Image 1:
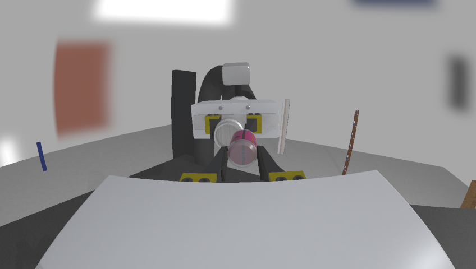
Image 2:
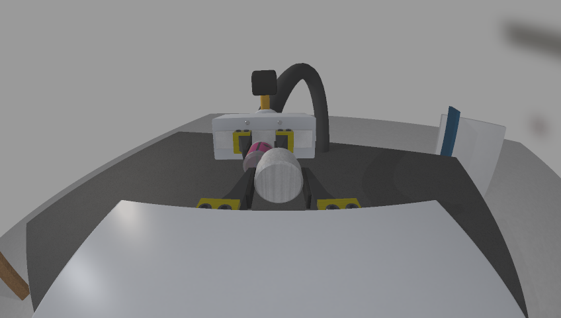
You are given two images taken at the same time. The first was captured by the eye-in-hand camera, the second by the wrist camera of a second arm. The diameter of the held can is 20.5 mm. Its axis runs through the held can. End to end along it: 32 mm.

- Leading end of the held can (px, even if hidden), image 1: (244, 139)
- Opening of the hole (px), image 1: (227, 137)
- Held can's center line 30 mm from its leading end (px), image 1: (242, 155)
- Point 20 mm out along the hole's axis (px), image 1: (224, 144)
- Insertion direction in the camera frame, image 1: [0.07, -0.26, 0.96]
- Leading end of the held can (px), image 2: (257, 167)
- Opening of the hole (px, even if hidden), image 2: (278, 165)
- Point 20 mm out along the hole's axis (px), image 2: (278, 153)
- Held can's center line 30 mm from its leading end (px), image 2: (262, 152)
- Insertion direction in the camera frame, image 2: [0.00, 0.41, -0.91]
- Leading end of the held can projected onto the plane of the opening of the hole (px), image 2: (257, 168)
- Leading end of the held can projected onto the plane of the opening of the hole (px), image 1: (244, 139)
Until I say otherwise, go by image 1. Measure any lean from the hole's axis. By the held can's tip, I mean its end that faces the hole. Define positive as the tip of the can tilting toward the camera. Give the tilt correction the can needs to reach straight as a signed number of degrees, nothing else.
-4
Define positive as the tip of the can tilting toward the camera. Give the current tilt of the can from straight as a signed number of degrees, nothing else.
4
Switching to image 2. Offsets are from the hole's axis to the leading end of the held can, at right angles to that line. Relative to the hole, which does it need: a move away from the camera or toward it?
toward
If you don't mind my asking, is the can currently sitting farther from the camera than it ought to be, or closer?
farther
